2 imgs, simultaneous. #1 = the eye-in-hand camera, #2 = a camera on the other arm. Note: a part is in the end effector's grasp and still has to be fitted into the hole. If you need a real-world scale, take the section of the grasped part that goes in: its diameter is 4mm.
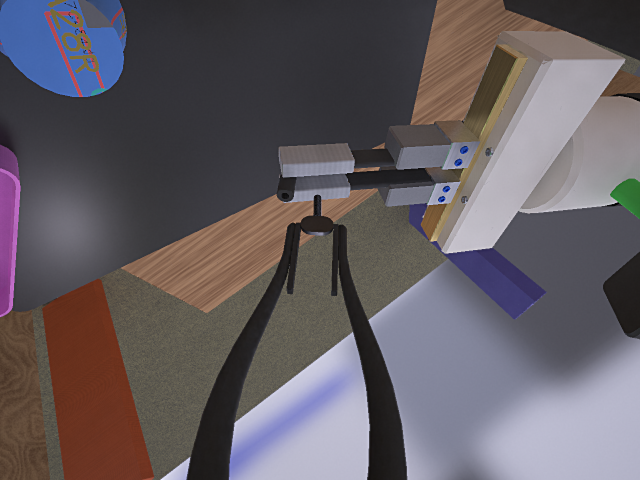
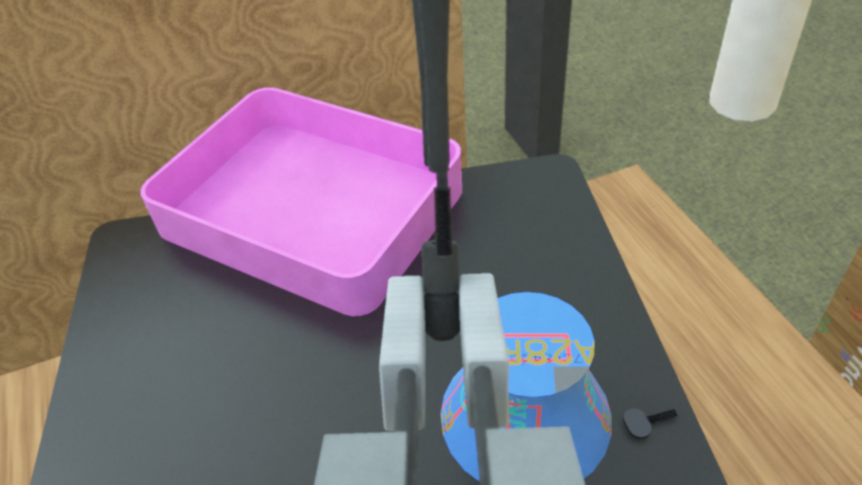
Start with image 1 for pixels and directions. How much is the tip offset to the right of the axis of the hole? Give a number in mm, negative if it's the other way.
17

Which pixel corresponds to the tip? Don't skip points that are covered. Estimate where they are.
[317, 197]

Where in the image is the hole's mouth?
[285, 196]

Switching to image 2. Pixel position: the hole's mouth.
[439, 242]

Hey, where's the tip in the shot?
[444, 255]

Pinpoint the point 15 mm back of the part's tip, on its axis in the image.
[442, 187]

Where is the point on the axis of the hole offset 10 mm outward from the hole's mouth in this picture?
[438, 201]

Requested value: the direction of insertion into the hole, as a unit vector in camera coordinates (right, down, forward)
[0.04, 0.98, 0.18]

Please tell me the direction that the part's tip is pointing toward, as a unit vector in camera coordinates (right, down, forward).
[0.04, 0.98, 0.22]

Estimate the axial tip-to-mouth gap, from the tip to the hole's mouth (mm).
0 mm

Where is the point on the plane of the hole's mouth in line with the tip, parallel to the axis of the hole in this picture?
[444, 256]

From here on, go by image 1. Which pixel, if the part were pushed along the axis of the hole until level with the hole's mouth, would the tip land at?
[317, 197]
